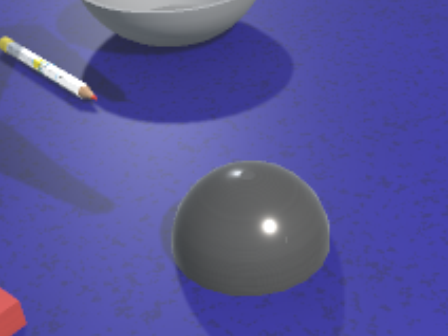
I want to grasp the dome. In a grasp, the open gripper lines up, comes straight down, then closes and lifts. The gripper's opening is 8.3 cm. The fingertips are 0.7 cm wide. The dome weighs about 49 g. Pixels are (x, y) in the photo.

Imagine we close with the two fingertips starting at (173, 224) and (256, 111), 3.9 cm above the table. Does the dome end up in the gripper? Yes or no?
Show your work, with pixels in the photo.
Way in: clear.
Between the pads: nothing. They close 0.6 cm short of it.
Answer: No
